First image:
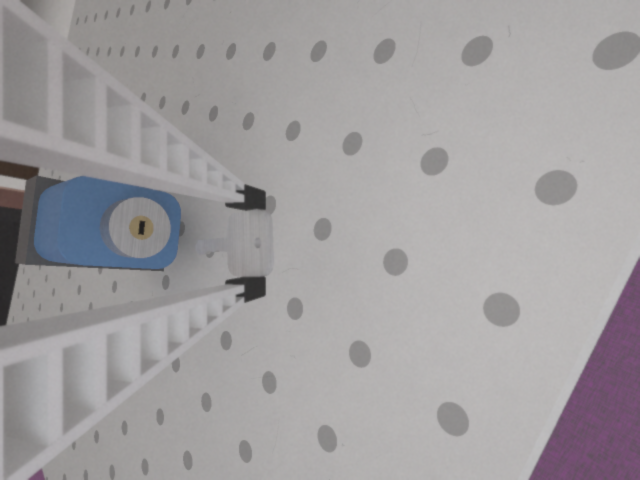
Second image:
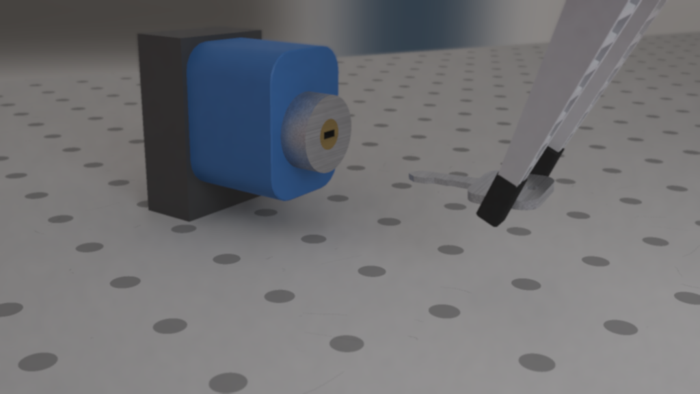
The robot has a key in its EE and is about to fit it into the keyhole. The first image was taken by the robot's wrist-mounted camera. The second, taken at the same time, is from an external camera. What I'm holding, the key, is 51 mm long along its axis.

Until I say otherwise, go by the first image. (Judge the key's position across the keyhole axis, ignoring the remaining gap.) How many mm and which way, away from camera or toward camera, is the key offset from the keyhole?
5.8 mm away from the camera.
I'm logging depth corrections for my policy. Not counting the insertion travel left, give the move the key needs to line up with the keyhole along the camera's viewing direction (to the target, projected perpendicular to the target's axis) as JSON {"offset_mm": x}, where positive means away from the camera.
{"offset_mm": -5.8}
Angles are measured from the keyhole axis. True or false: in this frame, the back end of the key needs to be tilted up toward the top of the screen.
False
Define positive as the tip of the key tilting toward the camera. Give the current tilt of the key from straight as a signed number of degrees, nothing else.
-2
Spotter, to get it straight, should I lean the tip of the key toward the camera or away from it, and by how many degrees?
Toward the camera, 2°
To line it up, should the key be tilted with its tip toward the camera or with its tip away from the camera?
Tilt it 2° with its tip toward the camera.
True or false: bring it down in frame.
False
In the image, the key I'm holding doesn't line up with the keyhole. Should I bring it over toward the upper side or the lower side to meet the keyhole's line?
upper
